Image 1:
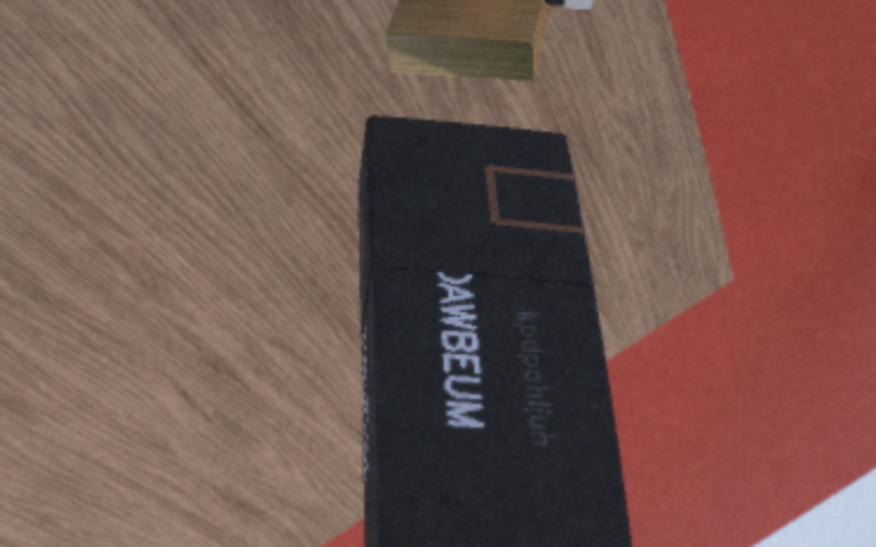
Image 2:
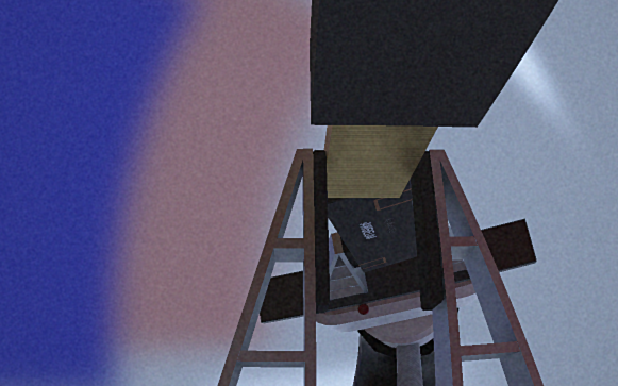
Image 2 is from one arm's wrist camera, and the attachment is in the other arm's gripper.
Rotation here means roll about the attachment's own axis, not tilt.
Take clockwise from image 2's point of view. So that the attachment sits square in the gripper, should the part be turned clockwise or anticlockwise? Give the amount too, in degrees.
4° clockwise
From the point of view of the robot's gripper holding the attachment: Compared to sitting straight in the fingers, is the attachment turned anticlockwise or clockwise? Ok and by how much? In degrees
4° clockwise
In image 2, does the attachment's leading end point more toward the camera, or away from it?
Toward
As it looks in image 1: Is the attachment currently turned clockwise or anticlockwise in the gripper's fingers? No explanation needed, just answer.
Clockwise
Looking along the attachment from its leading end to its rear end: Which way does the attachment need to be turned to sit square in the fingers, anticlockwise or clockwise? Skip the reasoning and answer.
Clockwise
